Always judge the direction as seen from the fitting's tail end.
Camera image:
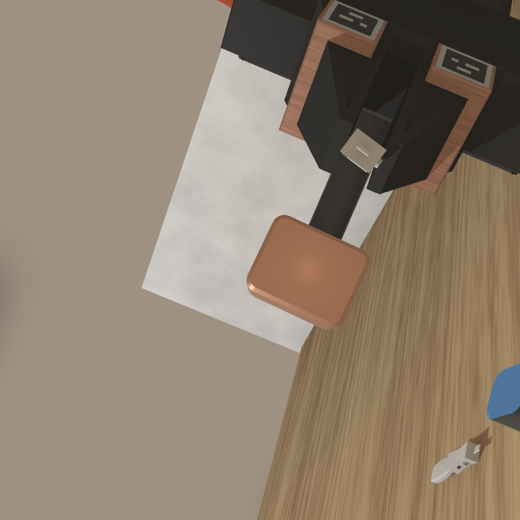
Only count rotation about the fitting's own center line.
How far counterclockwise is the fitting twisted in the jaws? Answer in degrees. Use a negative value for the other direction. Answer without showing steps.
14
